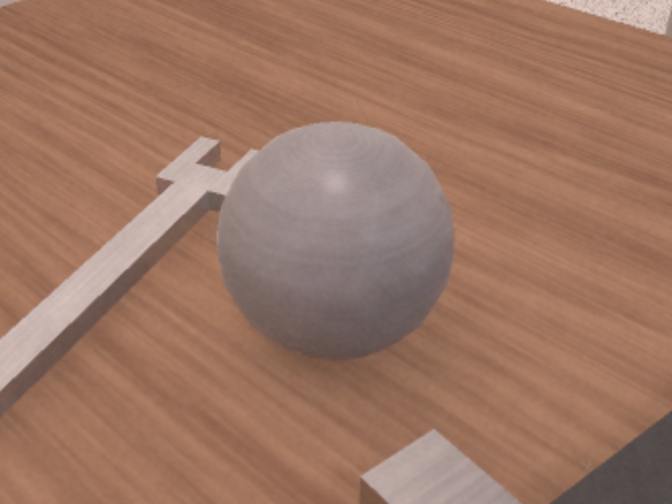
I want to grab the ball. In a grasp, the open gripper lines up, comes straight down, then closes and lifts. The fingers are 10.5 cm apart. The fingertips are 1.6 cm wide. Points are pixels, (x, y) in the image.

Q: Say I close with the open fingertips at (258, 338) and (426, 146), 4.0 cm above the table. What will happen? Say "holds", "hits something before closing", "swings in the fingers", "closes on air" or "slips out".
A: holds
